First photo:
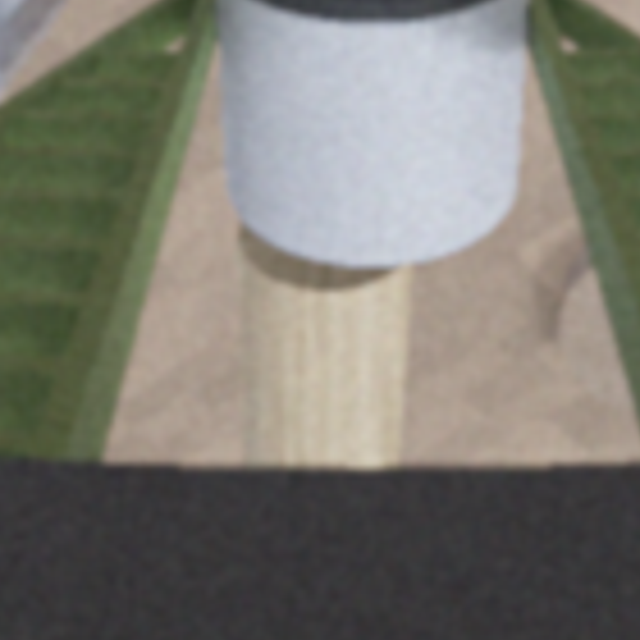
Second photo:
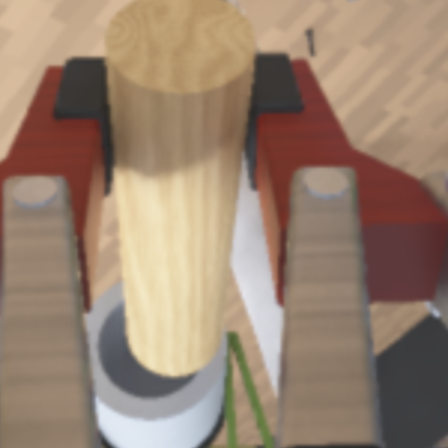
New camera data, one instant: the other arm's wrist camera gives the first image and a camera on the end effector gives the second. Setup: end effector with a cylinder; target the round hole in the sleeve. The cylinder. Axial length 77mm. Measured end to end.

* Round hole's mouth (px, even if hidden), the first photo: (370, 175)
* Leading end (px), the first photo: (325, 233)
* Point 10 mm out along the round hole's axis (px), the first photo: (370, 251)
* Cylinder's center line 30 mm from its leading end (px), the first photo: (320, 426)
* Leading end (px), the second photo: (175, 328)
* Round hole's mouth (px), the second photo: (152, 342)
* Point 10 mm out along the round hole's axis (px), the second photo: (150, 321)
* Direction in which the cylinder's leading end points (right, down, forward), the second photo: [-0.03, 0.70, 0.71]
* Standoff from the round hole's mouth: 7.3 mm
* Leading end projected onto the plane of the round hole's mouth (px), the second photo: (175, 343)
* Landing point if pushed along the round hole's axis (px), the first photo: (324, 177)
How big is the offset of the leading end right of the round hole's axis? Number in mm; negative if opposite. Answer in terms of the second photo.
4.7
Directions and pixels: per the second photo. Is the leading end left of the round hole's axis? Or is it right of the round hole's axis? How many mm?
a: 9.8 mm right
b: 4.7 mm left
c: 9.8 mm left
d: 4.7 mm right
d
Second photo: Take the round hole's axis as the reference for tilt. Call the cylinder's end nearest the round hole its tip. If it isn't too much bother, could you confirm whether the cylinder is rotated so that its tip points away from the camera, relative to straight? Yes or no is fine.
No
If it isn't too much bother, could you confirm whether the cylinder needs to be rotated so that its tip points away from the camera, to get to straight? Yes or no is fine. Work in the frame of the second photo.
Yes
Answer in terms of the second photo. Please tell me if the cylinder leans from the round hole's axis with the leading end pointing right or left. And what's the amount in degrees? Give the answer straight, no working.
Left, 2.0 deg
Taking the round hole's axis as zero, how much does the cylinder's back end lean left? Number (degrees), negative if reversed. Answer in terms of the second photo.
-2.0
